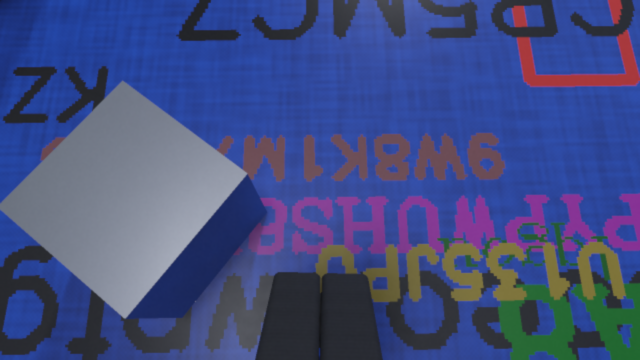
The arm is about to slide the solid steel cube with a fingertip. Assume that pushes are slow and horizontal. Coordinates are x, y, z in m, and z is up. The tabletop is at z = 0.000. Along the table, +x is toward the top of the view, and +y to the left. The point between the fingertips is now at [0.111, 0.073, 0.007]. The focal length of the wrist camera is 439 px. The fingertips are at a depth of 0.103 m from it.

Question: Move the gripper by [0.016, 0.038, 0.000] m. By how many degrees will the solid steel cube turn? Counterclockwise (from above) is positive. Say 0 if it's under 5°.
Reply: -20

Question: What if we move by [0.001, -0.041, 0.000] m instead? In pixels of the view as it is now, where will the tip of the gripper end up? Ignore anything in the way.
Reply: [493, 310]

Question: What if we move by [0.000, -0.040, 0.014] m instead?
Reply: [517, 314]
